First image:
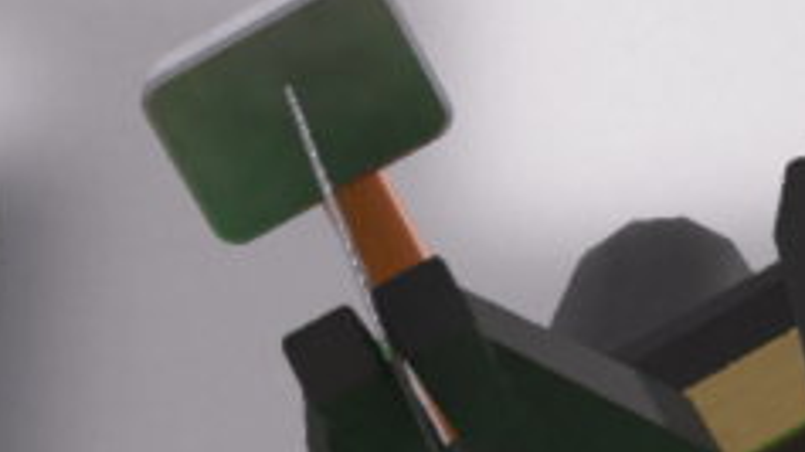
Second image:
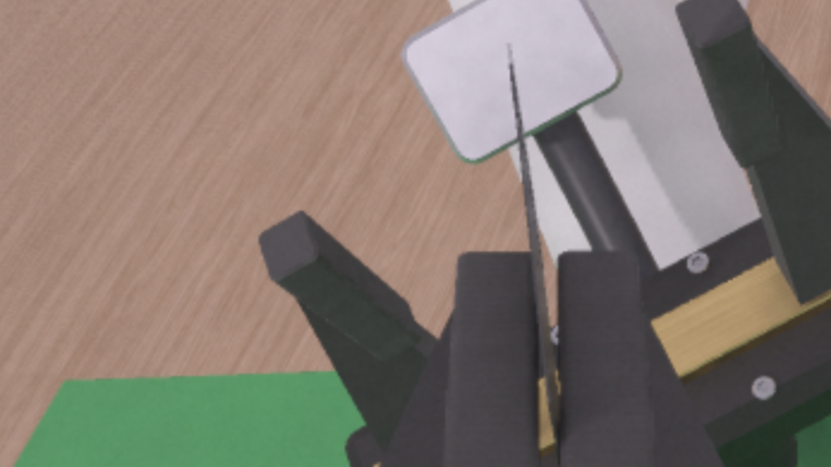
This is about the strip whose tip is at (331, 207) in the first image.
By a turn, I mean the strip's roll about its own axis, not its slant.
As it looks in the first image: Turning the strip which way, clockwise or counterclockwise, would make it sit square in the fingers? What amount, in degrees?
Counterclockwise, 6°
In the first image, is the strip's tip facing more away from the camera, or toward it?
Toward
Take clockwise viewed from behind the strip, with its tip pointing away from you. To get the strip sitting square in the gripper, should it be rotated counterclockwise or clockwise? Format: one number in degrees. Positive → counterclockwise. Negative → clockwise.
-6
